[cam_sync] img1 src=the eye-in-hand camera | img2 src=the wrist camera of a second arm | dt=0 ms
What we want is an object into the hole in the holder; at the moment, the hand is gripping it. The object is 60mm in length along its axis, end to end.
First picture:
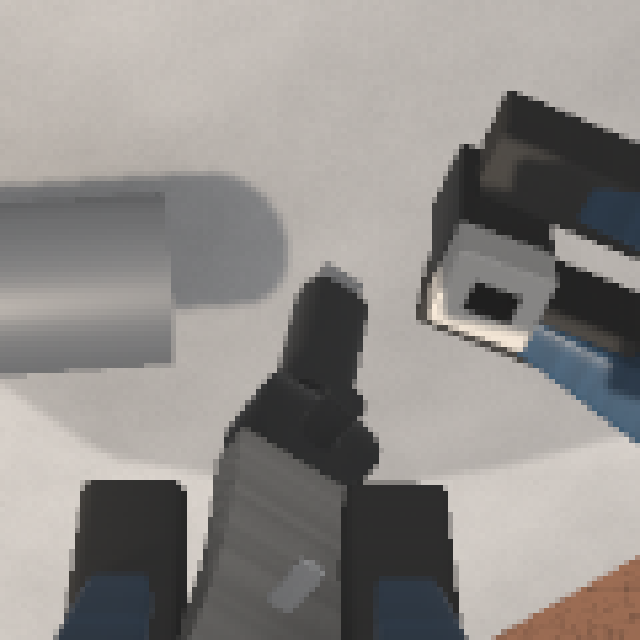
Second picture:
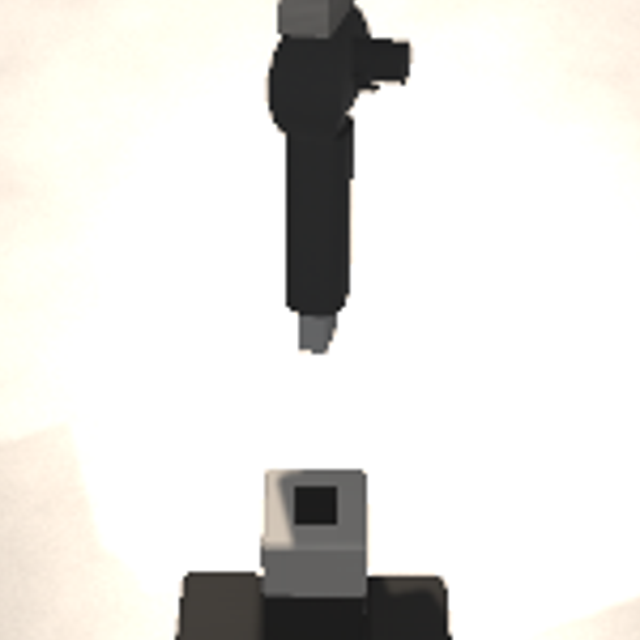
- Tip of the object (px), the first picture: (337, 281)
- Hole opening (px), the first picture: (492, 303)
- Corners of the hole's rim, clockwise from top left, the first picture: (476, 282), (520, 298), (507, 323), (464, 308)
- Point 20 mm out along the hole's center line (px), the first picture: (493, 418)
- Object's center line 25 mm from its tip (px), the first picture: (305, 428)
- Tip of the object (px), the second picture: (317, 342)
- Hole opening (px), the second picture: (315, 505)
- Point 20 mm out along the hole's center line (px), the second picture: (318, 315)
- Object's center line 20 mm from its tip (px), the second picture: (319, 148)
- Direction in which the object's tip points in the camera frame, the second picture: [-0.02, 0.78, 0.62]
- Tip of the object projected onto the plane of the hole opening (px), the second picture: (316, 392)
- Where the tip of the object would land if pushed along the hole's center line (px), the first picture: (340, 250)
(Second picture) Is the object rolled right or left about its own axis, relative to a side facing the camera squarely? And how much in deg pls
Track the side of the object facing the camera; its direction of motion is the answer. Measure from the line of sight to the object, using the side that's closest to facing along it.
Can't tell exactly from this view: somewhere between 24.0° left and 7.0° right. A closer look or another angle would help.
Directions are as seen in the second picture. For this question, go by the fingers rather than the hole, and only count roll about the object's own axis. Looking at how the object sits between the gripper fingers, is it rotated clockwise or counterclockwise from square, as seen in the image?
Clockwise
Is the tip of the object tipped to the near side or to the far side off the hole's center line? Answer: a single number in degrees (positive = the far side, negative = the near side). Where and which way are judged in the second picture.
-2.7
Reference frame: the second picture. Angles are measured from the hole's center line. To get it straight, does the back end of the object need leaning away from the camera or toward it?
Toward the camera
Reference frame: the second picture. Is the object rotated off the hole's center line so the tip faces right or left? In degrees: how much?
Right, 0.2°
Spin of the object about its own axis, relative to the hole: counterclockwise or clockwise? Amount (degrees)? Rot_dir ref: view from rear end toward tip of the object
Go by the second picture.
Hard to tell from this view: somewhere between 37.0° clockwise and 5.0° clockwise. A closer look or another angle would help.
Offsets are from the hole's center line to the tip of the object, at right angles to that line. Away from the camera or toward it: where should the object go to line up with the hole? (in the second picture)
Toward it
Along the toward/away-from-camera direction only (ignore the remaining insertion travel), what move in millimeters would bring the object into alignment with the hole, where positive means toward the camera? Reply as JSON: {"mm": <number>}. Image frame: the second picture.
{"mm": 16.5}
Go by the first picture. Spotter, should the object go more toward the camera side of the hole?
No
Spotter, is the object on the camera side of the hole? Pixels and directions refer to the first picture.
Yes
